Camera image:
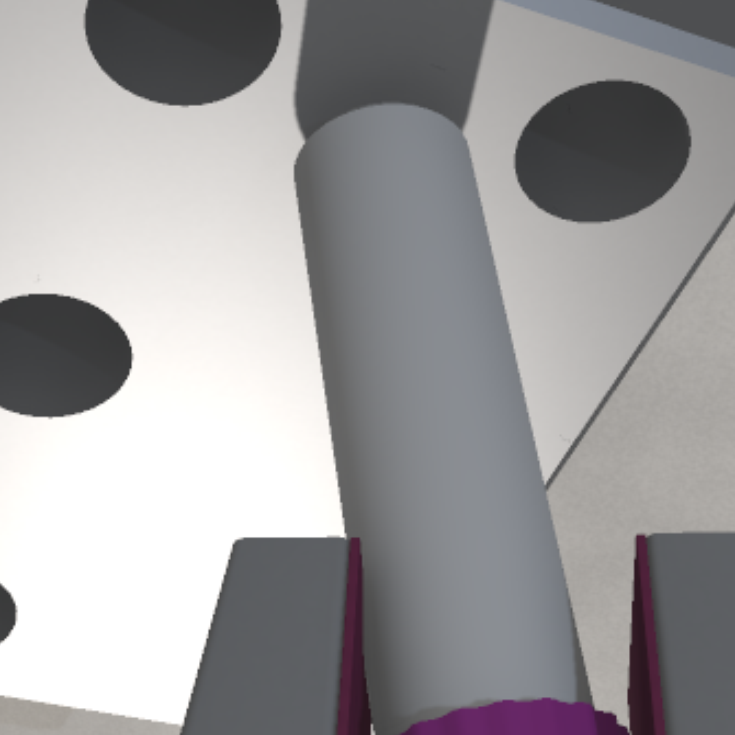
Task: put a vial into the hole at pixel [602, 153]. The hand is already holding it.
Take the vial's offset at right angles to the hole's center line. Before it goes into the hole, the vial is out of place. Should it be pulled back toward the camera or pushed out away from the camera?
Pushed out
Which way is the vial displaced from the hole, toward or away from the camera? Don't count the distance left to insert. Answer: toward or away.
toward
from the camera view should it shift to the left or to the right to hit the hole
to the right
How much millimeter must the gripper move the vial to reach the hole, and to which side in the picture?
19.2 mm to the right
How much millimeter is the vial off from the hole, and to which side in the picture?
19.2 mm to the left
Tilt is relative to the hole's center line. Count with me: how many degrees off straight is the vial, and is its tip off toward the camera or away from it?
10 degrees, toward the camera.
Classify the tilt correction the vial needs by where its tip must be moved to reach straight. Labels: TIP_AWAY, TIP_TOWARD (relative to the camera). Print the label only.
TIP_AWAY
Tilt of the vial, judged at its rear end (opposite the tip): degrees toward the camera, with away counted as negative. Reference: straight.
-10°
